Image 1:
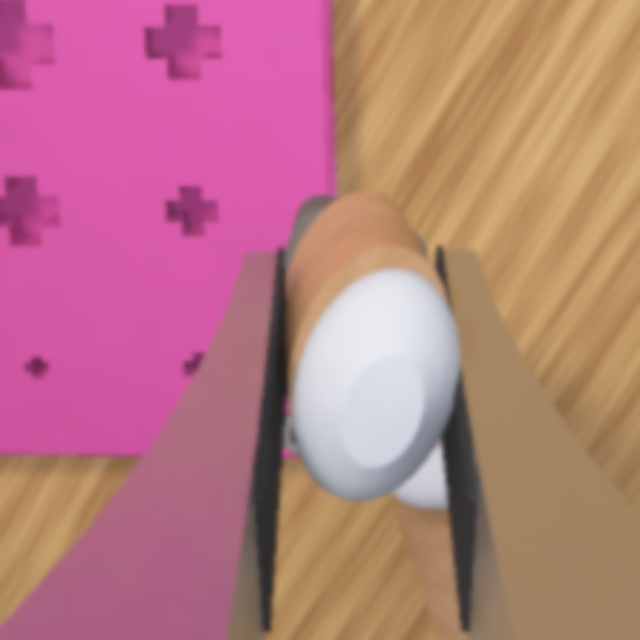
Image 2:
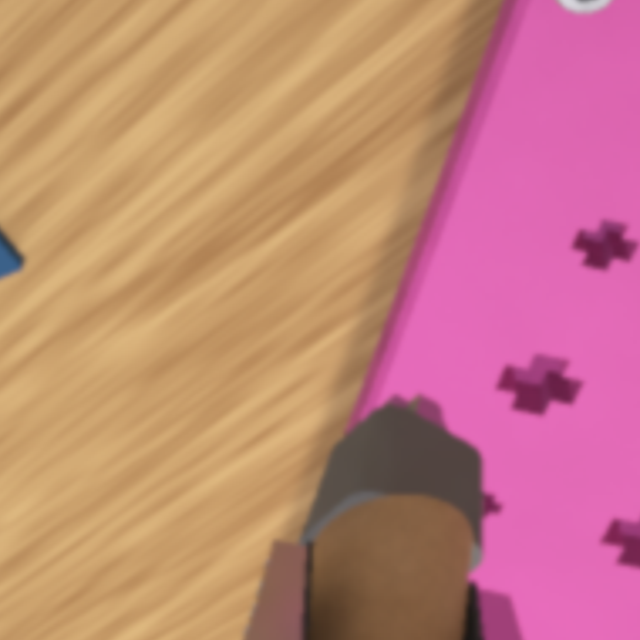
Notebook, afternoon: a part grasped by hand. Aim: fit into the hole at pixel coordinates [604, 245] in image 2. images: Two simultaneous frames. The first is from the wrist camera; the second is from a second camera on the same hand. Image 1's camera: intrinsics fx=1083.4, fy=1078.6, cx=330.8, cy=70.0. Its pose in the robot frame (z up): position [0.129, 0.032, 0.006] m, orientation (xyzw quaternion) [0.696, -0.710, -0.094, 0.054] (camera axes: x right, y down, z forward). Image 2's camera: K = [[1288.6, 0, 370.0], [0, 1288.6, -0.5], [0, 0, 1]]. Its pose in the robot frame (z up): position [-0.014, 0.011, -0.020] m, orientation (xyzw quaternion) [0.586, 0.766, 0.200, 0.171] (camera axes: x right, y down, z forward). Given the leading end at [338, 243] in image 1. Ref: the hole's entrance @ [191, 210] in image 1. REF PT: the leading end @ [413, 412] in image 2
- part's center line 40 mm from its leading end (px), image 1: [374, 381]
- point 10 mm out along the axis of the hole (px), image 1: [178, 236]
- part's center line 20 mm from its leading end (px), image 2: [381, 596]
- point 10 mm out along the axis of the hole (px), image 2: [616, 305]
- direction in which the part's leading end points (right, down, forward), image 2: [0.17, -0.55, 0.82]
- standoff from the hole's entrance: 26.4 mm
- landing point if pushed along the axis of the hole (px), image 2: [413, 238]
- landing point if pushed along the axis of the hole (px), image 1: [347, 174]
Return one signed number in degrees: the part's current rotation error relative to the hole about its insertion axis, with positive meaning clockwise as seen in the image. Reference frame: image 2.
17
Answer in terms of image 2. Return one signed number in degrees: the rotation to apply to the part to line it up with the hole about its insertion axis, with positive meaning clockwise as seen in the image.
-17
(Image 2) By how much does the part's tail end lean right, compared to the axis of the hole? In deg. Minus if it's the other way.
-9
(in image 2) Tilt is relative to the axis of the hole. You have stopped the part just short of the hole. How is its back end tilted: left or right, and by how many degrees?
Left, 9°
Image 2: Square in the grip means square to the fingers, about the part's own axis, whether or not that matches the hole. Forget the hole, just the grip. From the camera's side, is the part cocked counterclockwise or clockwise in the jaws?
clockwise
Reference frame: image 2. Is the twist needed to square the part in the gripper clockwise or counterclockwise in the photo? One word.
counterclockwise
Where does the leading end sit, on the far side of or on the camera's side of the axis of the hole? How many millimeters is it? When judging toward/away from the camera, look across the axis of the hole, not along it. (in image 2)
camera's side, 3.4 mm
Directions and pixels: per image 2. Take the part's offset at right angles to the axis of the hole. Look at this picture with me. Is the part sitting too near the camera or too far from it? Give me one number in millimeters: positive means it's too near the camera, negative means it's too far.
+3.4 mm
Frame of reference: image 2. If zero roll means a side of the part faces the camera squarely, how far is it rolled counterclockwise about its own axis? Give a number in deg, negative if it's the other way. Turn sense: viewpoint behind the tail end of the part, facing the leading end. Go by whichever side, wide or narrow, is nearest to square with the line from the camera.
-26
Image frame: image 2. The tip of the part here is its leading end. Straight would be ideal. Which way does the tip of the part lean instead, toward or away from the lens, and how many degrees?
Toward the lens, 2°
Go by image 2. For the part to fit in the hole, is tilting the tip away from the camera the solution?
Yes
